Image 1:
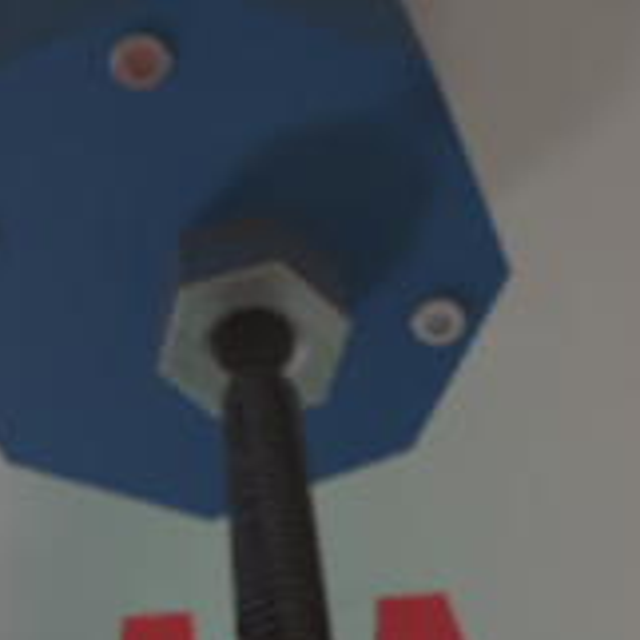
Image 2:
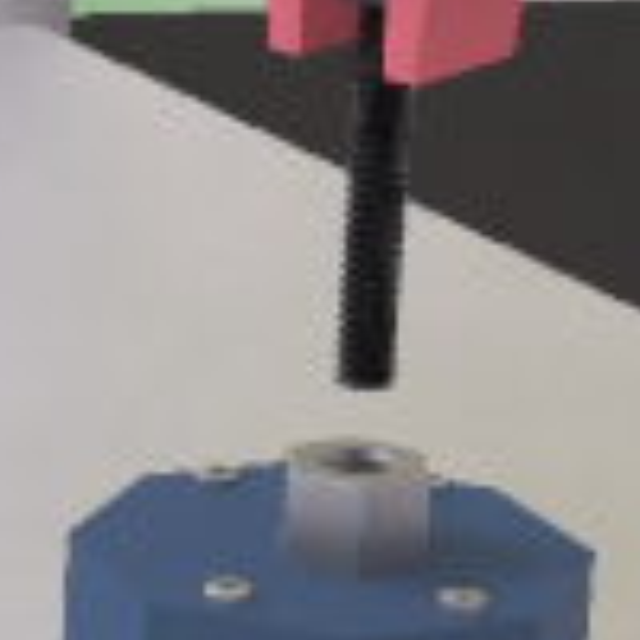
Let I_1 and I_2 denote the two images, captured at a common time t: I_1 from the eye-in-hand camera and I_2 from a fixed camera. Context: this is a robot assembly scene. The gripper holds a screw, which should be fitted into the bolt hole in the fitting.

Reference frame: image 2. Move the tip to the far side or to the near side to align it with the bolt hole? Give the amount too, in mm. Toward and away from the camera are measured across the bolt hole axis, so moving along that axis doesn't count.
0.3 mm to the near side
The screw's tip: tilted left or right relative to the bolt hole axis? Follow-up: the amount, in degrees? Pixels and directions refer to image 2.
0.0°
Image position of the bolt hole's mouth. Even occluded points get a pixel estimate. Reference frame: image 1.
(254, 348)
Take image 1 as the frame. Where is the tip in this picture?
(259, 399)
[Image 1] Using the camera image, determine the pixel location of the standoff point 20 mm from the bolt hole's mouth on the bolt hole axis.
(266, 460)
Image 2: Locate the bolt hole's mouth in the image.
(357, 460)
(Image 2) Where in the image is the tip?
(364, 383)
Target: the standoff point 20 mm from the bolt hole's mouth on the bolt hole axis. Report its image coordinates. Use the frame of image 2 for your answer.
(367, 308)
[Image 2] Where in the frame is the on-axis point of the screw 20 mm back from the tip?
(374, 230)
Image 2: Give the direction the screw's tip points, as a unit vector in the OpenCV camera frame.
[-0.05, 0.97, 0.23]
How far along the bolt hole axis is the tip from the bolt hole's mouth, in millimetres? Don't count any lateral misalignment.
10.1 mm
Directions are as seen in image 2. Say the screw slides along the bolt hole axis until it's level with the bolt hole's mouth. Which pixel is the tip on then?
(359, 459)
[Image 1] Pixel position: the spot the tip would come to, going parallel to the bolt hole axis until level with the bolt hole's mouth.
(253, 345)
